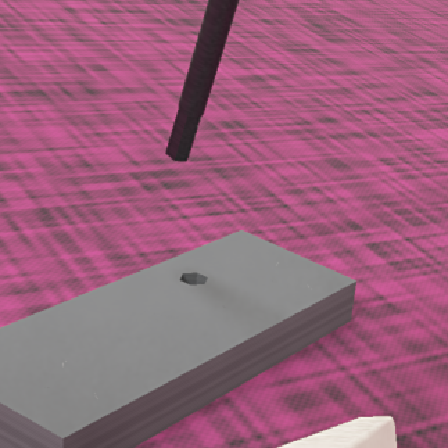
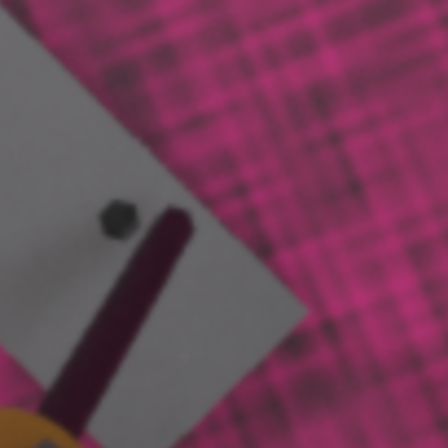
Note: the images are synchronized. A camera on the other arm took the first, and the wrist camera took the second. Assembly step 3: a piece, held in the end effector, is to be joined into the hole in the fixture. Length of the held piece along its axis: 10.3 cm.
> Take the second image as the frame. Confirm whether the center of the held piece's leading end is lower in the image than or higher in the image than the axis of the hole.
higher
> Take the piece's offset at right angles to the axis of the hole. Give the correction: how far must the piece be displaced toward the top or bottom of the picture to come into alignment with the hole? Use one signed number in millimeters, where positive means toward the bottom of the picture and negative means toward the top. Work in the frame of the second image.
+4 mm
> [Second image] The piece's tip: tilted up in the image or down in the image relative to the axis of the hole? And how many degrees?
9.7° up
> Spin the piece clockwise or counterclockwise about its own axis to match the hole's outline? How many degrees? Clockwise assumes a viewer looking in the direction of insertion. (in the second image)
Hard to tell from this view: somewhere between 10.0° clockwise and 18.0° counterclockwise. I'd look again from closer, or from another side.
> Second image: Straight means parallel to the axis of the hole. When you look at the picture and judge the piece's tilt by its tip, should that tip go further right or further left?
The tip should go further left.
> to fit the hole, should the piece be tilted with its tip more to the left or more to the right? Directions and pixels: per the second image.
left
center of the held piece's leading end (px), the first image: [177, 154]
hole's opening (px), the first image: [193, 278]
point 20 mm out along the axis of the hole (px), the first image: [200, 173]
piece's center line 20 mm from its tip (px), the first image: [206, 58]
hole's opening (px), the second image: [119, 220]
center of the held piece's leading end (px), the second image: [176, 223]
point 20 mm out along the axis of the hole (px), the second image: [138, 254]
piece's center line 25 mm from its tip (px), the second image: [123, 312]
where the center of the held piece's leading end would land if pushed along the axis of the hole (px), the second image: [152, 188]
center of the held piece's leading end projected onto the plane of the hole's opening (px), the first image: [171, 268]
